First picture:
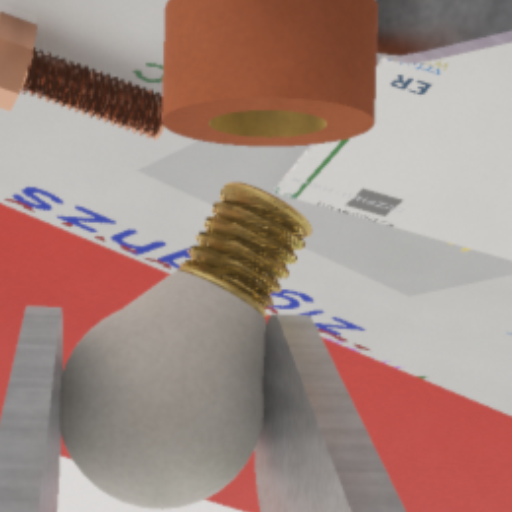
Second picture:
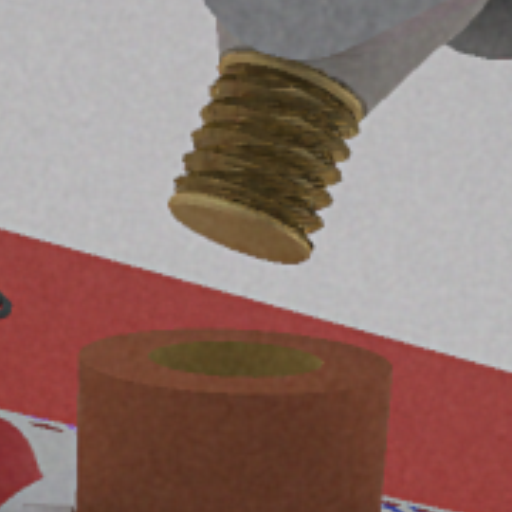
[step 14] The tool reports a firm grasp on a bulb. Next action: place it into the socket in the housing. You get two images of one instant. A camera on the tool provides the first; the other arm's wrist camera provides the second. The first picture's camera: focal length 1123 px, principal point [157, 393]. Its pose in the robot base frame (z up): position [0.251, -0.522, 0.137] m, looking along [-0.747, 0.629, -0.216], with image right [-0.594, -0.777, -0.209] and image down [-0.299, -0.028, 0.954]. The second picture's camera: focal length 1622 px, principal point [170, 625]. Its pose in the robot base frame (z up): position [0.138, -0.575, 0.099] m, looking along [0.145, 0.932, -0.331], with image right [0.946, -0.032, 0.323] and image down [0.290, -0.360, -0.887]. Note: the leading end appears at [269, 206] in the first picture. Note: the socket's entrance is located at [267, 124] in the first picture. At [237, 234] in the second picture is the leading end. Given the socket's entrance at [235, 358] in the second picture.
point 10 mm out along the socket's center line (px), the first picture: [264, 210]
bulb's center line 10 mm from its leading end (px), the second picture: [283, 110]
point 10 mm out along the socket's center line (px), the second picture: [241, 227]
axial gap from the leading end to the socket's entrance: 9.5 mm
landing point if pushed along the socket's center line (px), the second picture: [230, 359]
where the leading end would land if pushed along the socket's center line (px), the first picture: [271, 124]
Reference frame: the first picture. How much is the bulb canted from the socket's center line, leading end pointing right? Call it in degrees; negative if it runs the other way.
27
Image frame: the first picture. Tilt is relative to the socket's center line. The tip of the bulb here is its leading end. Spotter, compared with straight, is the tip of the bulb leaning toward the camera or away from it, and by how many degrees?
Away from the camera, 7°
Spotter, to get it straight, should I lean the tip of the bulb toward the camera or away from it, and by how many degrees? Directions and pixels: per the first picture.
Toward the camera, 7°
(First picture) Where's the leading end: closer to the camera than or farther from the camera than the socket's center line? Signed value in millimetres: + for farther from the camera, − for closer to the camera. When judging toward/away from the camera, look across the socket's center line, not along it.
0.1
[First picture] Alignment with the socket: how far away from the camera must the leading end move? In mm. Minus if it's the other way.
-0.1
